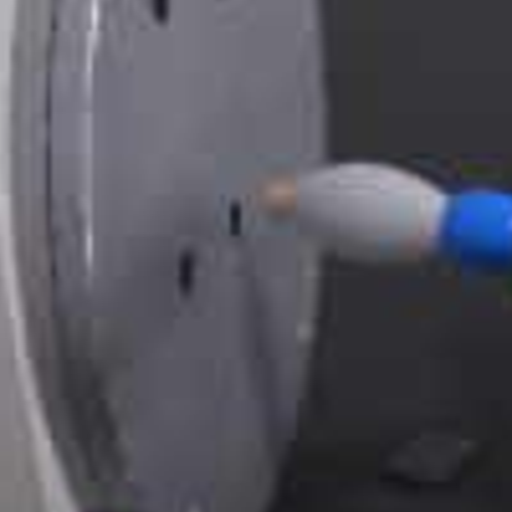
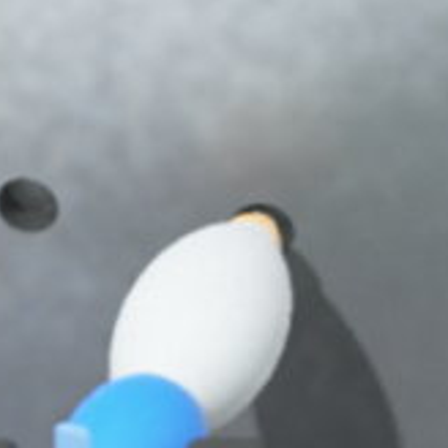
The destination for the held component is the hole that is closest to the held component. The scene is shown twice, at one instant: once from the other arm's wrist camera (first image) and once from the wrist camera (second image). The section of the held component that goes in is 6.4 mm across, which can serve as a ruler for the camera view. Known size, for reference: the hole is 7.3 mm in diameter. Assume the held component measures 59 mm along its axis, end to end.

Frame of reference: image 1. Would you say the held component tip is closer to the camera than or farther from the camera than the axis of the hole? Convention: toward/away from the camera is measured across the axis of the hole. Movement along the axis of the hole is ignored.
Closer
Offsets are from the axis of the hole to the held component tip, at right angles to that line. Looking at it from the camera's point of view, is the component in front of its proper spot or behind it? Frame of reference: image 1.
front
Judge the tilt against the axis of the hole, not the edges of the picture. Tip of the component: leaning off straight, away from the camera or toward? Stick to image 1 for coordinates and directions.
Away
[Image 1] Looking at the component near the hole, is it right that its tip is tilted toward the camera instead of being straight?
No
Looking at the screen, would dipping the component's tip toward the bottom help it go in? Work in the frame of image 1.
Yes
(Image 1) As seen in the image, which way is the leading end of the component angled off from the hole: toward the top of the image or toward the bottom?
top
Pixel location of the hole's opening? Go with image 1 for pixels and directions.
(235, 220)
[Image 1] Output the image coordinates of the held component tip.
(268, 199)
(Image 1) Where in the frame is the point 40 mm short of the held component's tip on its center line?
(480, 232)
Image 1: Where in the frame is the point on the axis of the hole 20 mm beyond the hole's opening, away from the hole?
(342, 228)
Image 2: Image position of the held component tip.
(258, 230)
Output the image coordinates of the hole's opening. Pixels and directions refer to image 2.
(261, 232)
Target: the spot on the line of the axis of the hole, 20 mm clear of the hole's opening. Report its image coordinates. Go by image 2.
(239, 331)
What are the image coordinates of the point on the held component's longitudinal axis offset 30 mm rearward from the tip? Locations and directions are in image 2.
(170, 387)
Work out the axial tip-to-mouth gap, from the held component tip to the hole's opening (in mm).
6.4 mm
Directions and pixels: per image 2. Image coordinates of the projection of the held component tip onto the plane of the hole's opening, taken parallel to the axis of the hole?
(265, 200)
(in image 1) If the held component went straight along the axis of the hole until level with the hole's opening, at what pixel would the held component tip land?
(233, 196)
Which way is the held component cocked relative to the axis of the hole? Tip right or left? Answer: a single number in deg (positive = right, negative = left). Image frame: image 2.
+10
